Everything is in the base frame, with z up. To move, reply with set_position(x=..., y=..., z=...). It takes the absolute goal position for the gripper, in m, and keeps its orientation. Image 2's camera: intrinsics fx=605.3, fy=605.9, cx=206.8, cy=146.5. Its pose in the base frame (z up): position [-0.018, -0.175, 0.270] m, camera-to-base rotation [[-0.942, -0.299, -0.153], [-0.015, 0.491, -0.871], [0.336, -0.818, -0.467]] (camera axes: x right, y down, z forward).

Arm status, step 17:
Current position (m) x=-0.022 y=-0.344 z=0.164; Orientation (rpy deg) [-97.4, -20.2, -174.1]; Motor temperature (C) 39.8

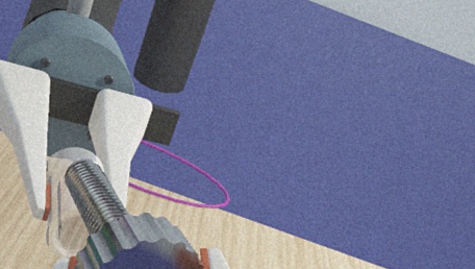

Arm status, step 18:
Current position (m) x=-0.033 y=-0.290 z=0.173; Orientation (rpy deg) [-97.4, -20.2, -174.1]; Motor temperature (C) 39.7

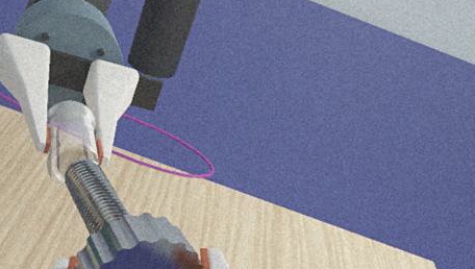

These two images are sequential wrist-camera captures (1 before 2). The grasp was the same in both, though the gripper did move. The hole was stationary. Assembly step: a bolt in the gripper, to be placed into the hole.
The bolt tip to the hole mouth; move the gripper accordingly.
set_position(x=-0.026, y=-0.351, z=0.135)
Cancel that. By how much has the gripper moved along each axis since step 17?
x=-0.011 y=0.054 z=0.009
